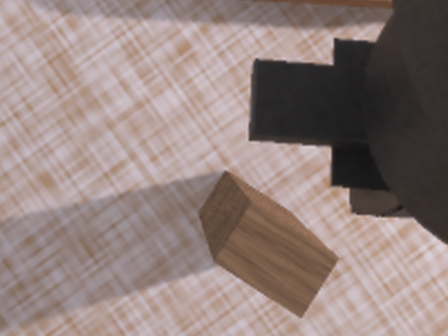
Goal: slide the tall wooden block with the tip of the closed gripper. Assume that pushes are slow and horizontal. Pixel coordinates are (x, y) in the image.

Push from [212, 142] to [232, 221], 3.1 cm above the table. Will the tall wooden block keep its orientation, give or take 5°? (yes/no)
no
